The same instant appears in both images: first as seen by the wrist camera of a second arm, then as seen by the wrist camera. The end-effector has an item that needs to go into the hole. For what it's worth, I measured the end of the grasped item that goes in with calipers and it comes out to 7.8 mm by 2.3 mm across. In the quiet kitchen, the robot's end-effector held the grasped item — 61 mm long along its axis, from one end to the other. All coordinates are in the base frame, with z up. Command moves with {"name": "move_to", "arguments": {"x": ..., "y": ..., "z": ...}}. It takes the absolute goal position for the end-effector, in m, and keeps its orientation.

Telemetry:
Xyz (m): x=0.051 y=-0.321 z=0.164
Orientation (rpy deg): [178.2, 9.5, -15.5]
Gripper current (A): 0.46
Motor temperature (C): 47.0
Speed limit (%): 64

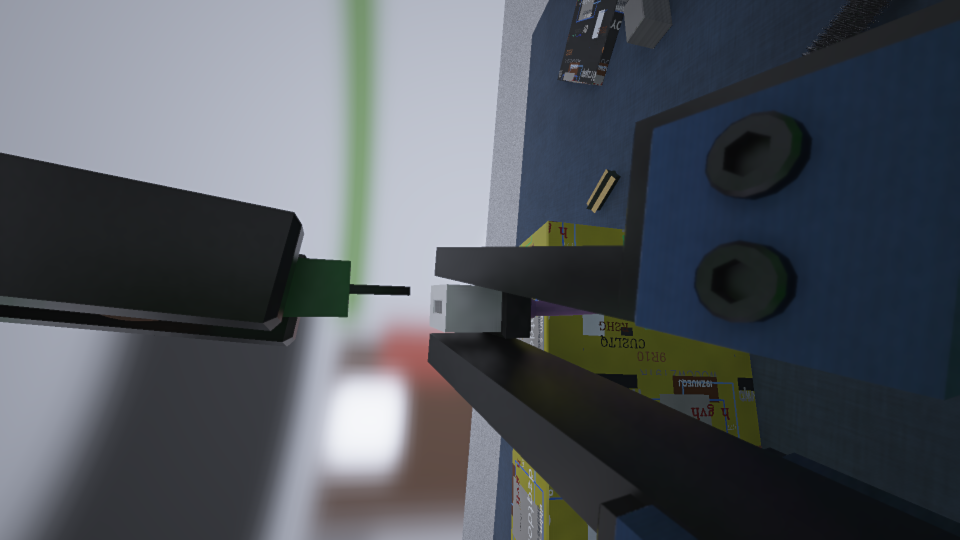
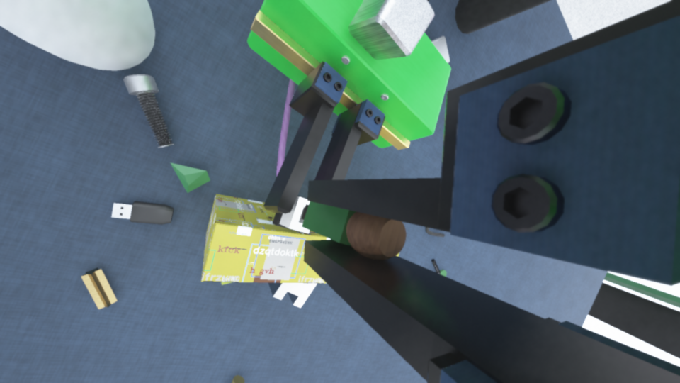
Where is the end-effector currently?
x=0.051 y=-0.321 z=0.164
